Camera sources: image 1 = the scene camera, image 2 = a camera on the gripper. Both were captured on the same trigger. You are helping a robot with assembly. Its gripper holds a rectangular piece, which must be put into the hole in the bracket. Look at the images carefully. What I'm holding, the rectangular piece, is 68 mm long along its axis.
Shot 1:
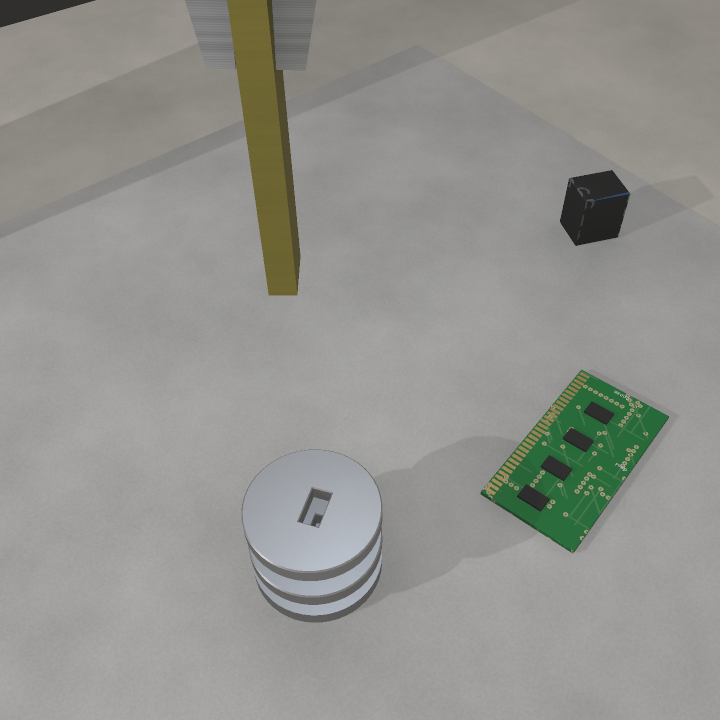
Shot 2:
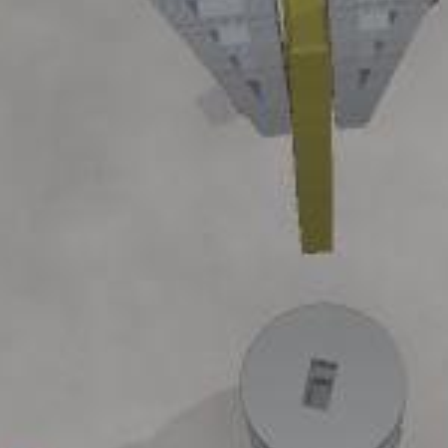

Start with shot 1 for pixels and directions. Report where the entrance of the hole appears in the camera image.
(315, 506)

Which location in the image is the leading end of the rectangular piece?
(285, 278)

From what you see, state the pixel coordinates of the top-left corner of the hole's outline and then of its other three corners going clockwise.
(312, 487), (331, 492), (318, 526), (298, 521)

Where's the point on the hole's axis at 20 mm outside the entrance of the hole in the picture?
(310, 466)

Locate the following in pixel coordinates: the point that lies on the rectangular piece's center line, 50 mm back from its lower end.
(255, 27)

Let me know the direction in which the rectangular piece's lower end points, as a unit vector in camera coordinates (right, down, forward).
[0.02, 0.65, 0.76]

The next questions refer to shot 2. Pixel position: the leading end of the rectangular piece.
(314, 225)

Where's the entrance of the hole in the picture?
(319, 383)

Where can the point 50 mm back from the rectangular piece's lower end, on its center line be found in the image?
(308, 83)

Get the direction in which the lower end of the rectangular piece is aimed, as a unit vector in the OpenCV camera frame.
[0.02, 0.47, 0.88]

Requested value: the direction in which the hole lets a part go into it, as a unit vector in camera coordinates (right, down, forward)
[0.02, 0.47, 0.88]

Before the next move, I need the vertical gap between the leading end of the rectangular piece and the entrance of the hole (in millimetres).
87.4 mm

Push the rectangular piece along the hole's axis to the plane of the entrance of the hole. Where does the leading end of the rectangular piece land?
(321, 375)

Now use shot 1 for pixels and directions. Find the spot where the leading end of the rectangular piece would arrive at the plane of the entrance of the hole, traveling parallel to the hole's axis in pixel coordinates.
(312, 512)

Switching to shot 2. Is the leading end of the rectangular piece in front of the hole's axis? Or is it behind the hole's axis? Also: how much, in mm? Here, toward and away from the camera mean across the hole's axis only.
behind, 1.8 mm

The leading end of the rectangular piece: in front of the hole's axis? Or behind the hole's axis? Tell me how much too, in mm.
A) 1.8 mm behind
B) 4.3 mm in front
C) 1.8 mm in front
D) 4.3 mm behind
A

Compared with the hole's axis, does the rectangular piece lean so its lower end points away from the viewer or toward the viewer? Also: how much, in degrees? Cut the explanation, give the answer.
0.0 degrees

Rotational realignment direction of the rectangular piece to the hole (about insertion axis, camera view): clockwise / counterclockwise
clockwise

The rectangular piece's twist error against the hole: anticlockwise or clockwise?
The twist error is anticlockwise.
